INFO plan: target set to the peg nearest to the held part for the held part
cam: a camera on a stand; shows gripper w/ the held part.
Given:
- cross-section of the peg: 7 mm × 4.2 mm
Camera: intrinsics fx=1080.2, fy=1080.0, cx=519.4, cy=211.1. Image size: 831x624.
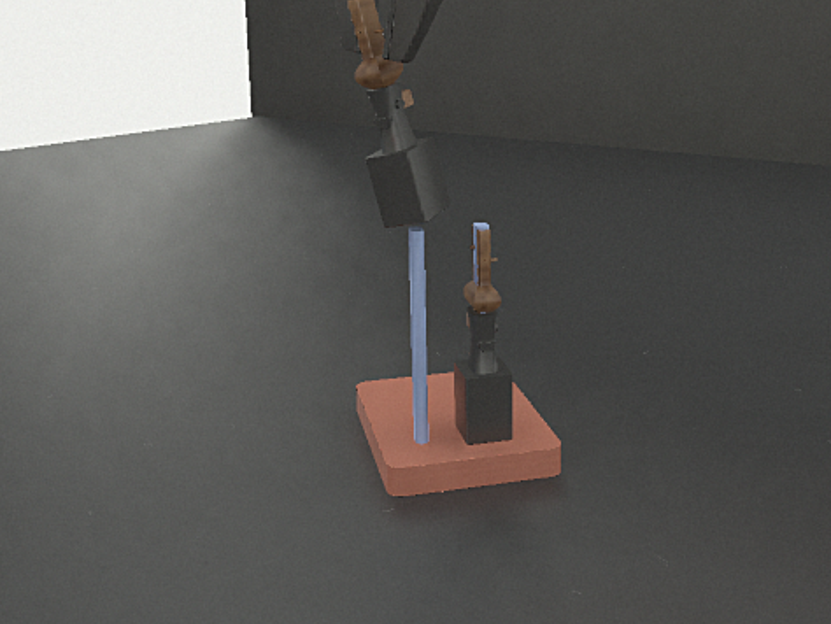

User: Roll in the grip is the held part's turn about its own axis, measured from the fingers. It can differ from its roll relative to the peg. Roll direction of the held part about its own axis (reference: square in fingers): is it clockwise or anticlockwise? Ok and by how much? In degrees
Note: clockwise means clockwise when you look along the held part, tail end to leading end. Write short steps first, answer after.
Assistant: Across its leading end, its midline runs from (396, 218) to (439, 213)
Square in the fingers, that would run from (401, 216) to (435, 215)
So it's rolled about 17° anticlockwise
So: Anticlockwise, 17 degrees
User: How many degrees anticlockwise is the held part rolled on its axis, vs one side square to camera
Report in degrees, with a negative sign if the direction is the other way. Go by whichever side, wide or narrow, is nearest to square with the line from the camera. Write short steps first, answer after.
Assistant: Across its leading end, its midline runs from (396, 218) to (439, 213)
Square to the camera, that would run from (393, 222) to (442, 209)
So it's rolled about 31° clockwise
So: -31
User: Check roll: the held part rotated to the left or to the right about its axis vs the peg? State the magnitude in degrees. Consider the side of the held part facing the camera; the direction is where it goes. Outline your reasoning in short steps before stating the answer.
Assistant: Across its leading end, its midline runs from (396, 218) to (439, 213)
Matched to the peg, that would run from (394, 223) to (441, 209)
So it's rolled about 39° to the left
So: Left, 39 degrees
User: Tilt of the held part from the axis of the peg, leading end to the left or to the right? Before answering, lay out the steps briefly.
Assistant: Leading end at (418, 216)
50 mm back along its center line: (375, 57)
If it were straight, that would be at (414, 52)
The difference has a component of 38.5 px to the left
At about 3.38 px/mm, that's 38.5 / 3.38 = 11.4 mm
Its tail end leans asin(11.4 / 50) = 13° that way, so its leading end points to the right
So: Right
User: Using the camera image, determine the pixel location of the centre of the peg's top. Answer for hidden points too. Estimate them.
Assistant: (416, 228)
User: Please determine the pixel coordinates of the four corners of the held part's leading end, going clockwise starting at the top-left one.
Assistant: (382, 228), (410, 209), (452, 204), (426, 223)
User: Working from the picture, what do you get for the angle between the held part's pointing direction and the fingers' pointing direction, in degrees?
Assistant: 24 degrees
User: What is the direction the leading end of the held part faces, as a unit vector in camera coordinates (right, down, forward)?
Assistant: [0.23, 0.94, 0.24]
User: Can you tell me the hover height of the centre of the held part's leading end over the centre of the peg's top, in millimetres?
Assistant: 3.6 mm
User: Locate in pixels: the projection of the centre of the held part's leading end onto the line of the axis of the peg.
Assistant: (415, 217)
